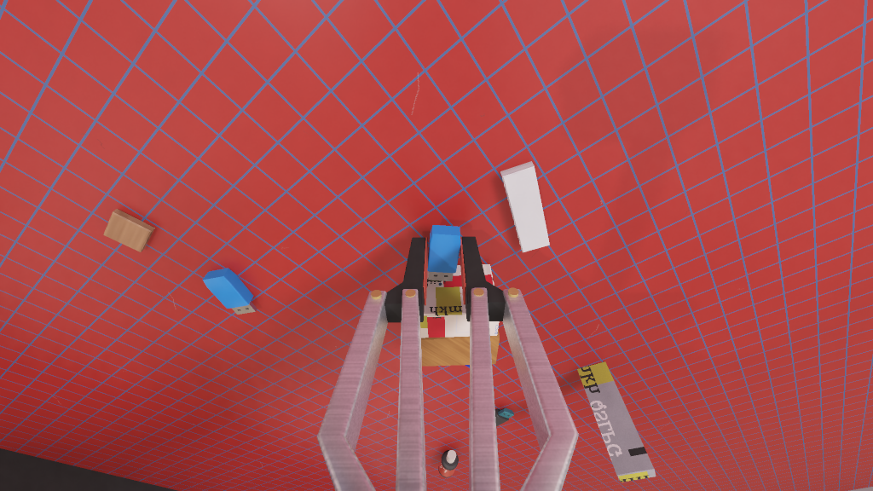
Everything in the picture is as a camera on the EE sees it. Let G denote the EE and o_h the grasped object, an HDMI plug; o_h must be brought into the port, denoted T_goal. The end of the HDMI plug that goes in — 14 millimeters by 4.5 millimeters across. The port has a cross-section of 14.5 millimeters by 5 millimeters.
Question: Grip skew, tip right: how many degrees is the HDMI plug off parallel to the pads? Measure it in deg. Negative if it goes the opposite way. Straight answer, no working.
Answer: -6.2
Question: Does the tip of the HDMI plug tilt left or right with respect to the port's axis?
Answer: Left
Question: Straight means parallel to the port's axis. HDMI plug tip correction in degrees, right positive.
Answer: 6.1
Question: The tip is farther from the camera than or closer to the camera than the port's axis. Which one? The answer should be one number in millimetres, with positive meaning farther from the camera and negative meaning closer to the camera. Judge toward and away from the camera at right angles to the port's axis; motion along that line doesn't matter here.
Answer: -3
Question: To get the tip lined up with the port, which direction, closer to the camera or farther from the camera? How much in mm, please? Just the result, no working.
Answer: Farther, 3 mm
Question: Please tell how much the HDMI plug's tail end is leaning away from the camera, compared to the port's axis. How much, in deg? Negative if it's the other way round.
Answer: -1.8
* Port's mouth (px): [440, 278]
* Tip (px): [440, 278]
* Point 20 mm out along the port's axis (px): [439, 253]
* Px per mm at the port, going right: 1.6
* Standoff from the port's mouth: 3 mm
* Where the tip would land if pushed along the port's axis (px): [440, 281]
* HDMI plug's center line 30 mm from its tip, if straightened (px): [439, 238]
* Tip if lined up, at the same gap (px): [439, 274]
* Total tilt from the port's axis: 6.3°
